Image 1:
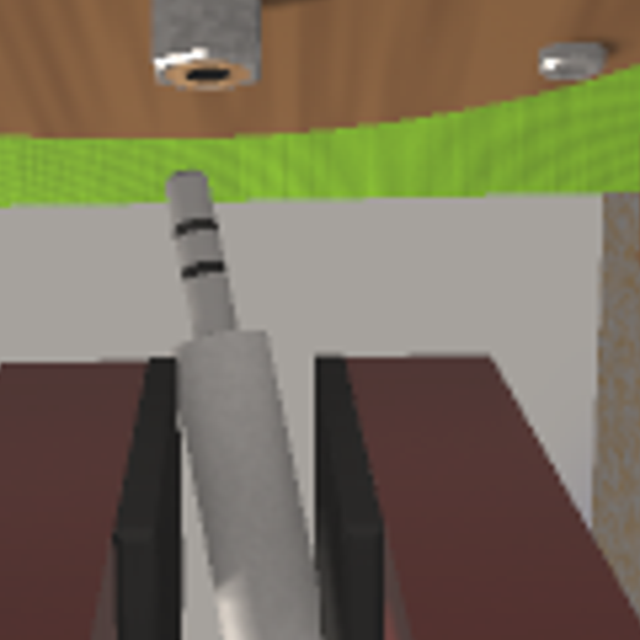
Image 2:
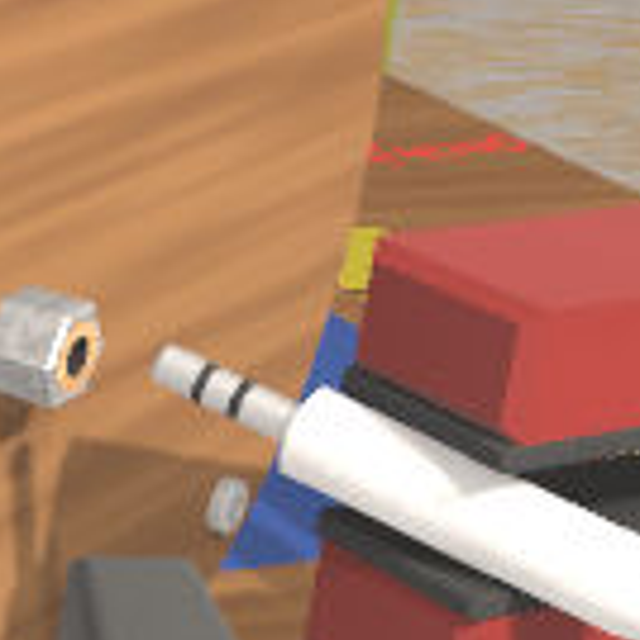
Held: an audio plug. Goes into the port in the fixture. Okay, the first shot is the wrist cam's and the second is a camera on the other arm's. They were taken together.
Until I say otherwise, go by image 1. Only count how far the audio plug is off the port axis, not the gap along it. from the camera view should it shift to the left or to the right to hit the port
to the right
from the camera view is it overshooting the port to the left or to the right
to the left
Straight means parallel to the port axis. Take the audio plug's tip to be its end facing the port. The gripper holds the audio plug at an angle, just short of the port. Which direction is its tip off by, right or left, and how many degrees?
Left, 10 degrees
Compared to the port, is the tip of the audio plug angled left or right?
Left.
